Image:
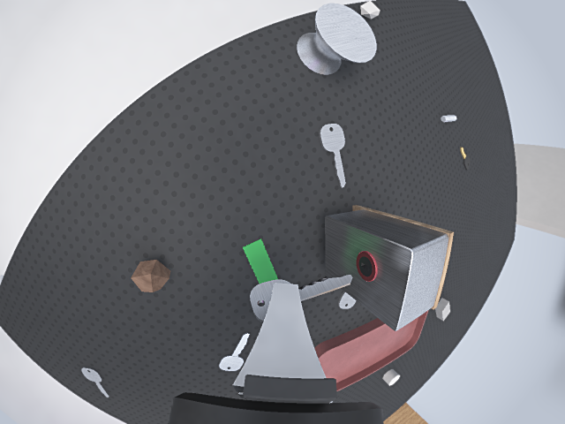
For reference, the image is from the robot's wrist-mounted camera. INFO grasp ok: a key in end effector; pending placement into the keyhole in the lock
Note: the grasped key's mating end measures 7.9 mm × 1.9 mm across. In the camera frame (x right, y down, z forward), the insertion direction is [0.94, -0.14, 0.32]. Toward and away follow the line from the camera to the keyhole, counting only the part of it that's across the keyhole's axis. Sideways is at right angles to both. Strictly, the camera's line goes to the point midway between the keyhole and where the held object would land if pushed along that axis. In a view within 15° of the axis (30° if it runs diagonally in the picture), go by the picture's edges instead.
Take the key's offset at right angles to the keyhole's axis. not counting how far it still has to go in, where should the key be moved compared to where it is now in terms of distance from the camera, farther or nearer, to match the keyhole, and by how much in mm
farther, 9 mm
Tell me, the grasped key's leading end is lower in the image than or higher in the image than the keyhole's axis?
lower
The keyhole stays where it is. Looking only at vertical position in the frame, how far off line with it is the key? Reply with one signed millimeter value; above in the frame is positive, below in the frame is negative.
-3 mm
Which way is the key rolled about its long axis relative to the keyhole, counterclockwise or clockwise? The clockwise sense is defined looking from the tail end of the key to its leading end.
clockwise
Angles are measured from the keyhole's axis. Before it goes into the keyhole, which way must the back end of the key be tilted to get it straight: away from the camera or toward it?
The back end must be tilted 4° toward the camera.
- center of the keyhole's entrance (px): (365, 266)
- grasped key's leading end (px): (351, 276)
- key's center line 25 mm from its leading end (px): (312, 290)
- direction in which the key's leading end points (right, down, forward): [0.95, -0.19, 0.26]
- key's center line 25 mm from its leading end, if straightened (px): (313, 289)
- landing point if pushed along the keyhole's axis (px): (375, 268)
